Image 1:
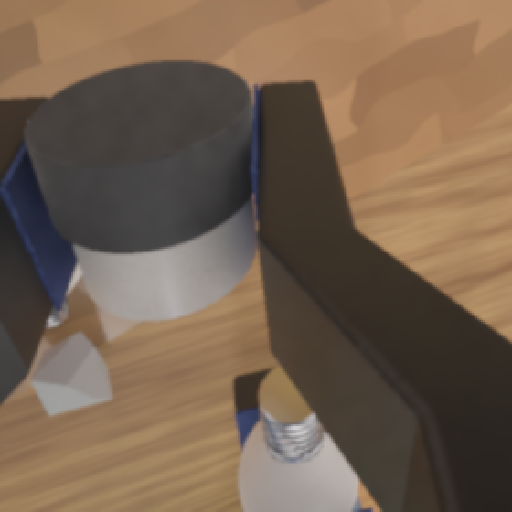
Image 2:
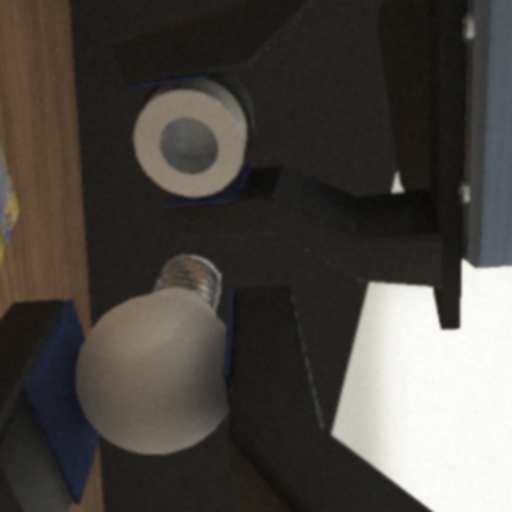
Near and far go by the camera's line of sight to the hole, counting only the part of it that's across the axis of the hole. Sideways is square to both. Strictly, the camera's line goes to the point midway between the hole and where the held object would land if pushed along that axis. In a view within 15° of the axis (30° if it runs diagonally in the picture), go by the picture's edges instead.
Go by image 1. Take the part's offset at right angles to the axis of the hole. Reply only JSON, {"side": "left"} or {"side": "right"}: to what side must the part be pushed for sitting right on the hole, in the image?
{"side": "left"}

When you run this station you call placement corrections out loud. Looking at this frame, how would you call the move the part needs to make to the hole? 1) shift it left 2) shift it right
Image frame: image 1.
1

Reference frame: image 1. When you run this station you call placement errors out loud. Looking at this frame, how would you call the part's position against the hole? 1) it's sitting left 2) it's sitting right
2

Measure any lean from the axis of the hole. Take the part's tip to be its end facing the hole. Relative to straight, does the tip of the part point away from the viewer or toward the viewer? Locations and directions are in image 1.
toward
